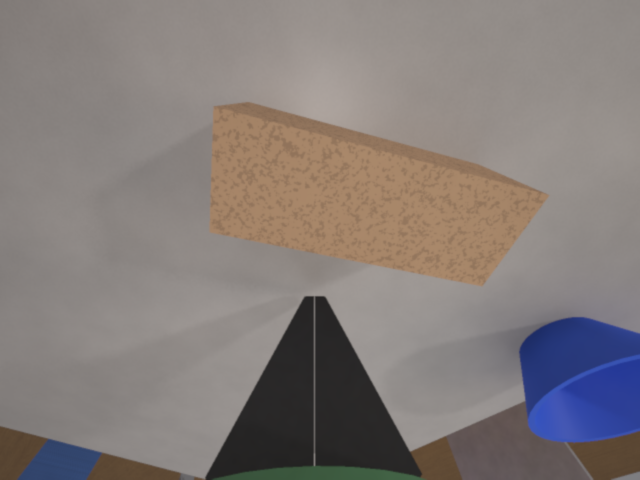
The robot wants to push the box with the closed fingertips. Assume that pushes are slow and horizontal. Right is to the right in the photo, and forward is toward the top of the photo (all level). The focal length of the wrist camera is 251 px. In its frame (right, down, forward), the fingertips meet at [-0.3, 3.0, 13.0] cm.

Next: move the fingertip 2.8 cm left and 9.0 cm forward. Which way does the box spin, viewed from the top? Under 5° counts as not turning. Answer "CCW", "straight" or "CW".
CW
